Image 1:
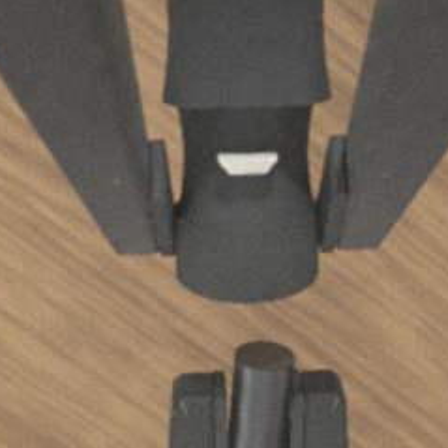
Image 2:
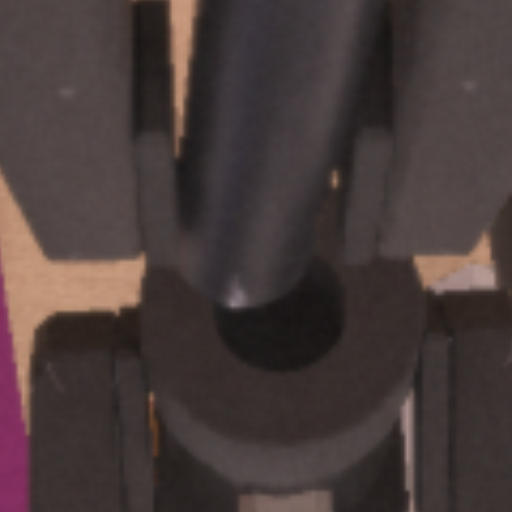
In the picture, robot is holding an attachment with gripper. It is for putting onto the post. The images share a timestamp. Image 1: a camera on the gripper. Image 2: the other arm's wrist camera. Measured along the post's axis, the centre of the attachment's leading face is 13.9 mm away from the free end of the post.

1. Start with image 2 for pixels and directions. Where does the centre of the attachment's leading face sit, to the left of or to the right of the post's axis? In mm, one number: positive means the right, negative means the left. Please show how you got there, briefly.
Leading end at x=280, y=308, post at x=241, y=239
Gap along the axis ≈ 13.9 mm
Pushed straight on, it lands at x=300, y=235
Its miss has a component of 56.2 px to the right
Scale that way ≈ 14.98 px/mm
Offset = 56.2 / 14.98 = 3.8 mm
Answer: 3.8
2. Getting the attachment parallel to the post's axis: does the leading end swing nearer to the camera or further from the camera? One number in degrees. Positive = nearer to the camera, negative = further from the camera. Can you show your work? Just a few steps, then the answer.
Leading end at x=280, y=308
30 mm back along its center line: x=278, y=426
If it were straight, that would be at x=248, y=429
The difference has a component of 9.1 px further from the camera
At about 10.91 px/mm, that's 9.1 / 10.91 = 0.8 mm
Its back end leans asin(0.8 / 30) = 2° that way, so its leading end points nearer to the camera
Answer: -2
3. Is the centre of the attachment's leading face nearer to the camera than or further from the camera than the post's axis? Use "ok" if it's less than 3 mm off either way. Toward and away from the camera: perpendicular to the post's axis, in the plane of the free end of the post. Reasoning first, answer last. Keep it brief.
Image 2: leading end at x=280, y=308, post at x=241, y=239
Image 1: leading end at x=246, y=273, post at x=265, y=355
Let g be the gap along the axis, d the offset away from image 2's camera, and s the offset to the right in image 2
s ≈ 3.8 mm
In image 2 it looks 4.4 mm out along the axis: 0.39 g - 0.92 d + 0.03 s = 4.4
In image 1 it looks 12.0 mm out along the axis: 0.87 g + 0.46 d - 0.17 s = 12.0
Solving: g = 13.9 mm, d = 1.2 mm
Answer: ok
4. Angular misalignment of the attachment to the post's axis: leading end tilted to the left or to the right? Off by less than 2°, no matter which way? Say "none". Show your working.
Leading end at x=280, y=308
30 mm back along its center line: x=278, y=426
If it were straight, that would be at x=248, y=429
The difference has a component of 28.8 px to the right
At about 11.44 px/mm, that's 28.8 / 11.44 = 2.5 mm
Its back end leans asin(2.5 / 30) = 5° that way, so its leading end points to the left
Answer: left
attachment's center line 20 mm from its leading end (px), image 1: x=245, y=140
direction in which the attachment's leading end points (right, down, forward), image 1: [0.03, 0.86, 0.50]
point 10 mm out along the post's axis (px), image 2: x=230, y=292
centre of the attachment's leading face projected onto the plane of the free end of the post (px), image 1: x=240, y=353
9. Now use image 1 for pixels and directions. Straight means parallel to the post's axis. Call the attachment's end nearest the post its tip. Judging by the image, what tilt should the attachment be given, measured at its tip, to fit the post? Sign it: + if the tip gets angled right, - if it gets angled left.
-5°
